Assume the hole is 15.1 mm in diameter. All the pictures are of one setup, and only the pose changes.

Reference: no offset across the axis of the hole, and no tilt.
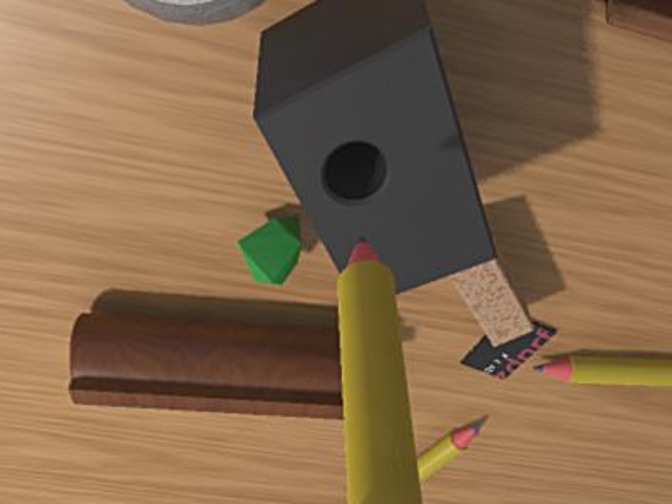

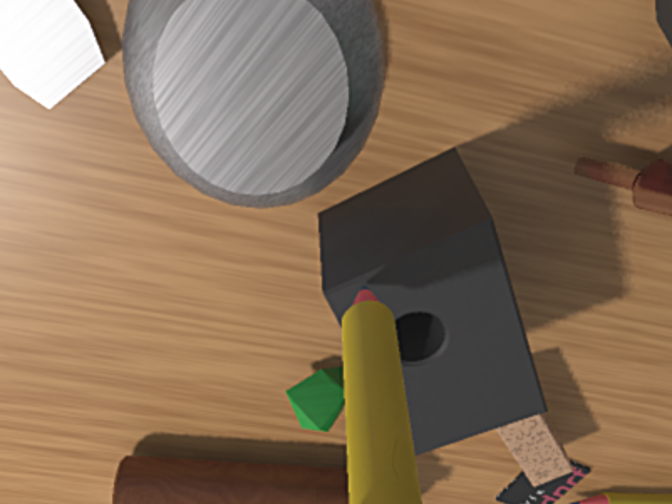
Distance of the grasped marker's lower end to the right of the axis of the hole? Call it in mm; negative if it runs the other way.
-10
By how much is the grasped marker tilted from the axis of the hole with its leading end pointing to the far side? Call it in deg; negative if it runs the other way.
-0.7
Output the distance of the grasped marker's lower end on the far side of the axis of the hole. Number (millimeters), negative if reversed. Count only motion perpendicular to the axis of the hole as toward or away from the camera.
-19

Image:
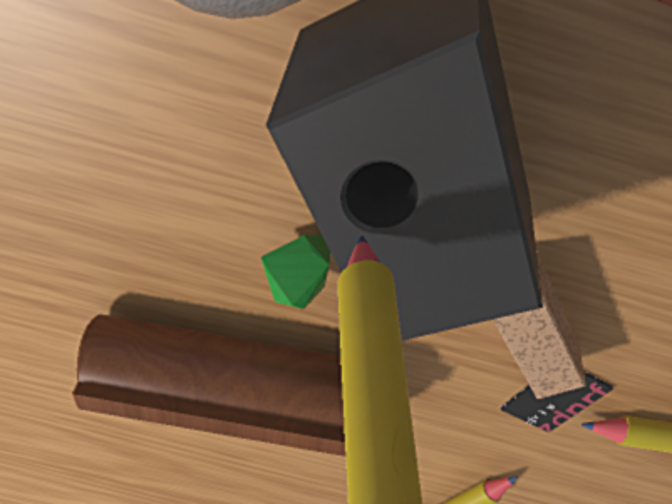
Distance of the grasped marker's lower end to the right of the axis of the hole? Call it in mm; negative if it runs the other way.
-3
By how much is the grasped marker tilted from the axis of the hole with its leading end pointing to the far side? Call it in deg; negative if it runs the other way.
0.0
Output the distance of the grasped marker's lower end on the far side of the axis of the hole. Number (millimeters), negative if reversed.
8
